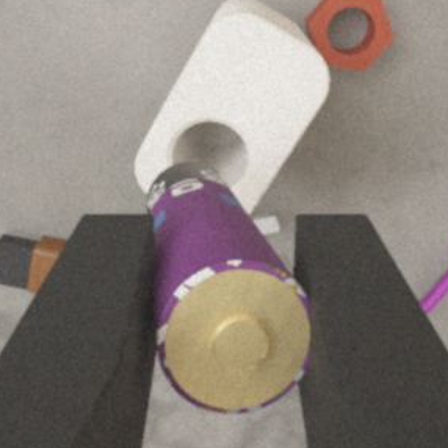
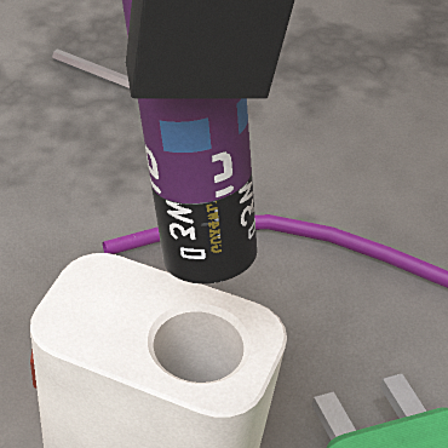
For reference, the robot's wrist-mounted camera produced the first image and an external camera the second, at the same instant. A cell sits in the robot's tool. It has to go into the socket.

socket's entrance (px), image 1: (209, 159)
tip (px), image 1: (188, 202)
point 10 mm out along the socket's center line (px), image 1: (207, 172)
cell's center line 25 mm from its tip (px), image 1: (200, 236)
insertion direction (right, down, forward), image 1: [0.03, -0.27, 0.96]
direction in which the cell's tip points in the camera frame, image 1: [-0.14, -0.12, 0.98]
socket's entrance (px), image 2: (198, 342)
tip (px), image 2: (209, 255)
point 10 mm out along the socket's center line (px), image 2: (202, 313)
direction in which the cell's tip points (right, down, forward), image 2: [0.20, 0.71, 0.67]
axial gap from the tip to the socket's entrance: 31.3 mm
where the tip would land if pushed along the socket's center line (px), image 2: (197, 352)
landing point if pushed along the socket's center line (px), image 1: (198, 156)

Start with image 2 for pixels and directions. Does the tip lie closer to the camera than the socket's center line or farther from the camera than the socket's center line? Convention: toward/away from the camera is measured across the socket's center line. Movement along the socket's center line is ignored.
closer

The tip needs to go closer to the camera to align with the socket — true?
no

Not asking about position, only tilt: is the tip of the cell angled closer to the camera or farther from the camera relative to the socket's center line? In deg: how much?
7.7° closer

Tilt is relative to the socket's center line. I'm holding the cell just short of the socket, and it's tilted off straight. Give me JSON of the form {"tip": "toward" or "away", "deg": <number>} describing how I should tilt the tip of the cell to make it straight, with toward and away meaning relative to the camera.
{"tip": "away", "deg": 7.7}

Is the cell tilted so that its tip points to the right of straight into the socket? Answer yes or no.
yes

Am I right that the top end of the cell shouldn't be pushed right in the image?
No

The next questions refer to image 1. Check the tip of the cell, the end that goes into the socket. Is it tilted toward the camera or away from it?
Away from it

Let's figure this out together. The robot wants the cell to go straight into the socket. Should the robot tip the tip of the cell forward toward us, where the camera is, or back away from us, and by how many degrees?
Forward toward us, 10.6 degrees.
